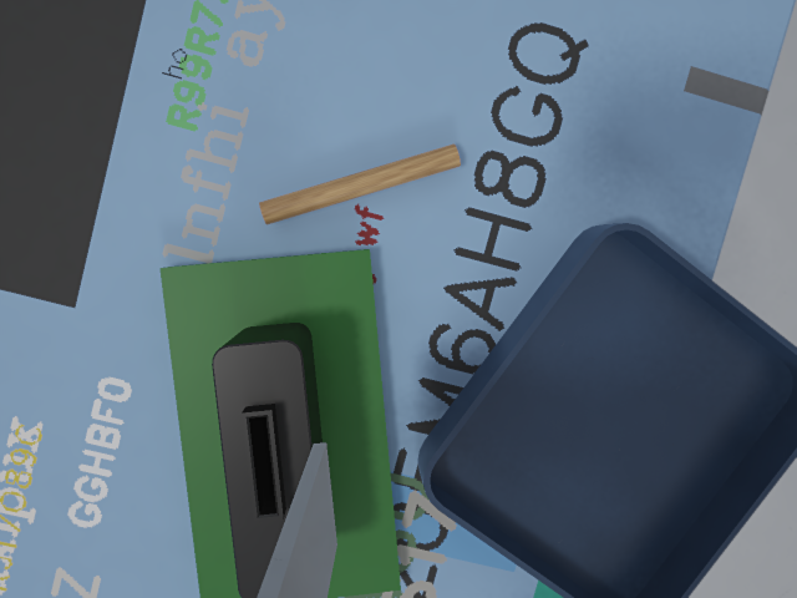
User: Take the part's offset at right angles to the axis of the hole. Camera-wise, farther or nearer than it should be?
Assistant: Nearer

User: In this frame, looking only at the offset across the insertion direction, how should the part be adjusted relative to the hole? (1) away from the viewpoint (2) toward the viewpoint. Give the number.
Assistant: 1

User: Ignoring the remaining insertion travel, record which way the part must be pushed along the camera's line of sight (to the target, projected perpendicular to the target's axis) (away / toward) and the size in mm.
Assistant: Away, 7 mm

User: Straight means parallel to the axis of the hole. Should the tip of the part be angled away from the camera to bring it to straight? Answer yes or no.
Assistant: yes

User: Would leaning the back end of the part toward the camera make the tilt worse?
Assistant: No

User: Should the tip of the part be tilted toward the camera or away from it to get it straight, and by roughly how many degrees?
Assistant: Away from the camera, 4°

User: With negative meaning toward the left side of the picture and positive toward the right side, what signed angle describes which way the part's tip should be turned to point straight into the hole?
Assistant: -3°

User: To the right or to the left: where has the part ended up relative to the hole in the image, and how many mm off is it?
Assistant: To the right, 20 mm

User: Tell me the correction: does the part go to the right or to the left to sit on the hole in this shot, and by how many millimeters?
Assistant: To the left, 20 millimeters

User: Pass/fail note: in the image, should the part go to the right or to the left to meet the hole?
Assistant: To the left
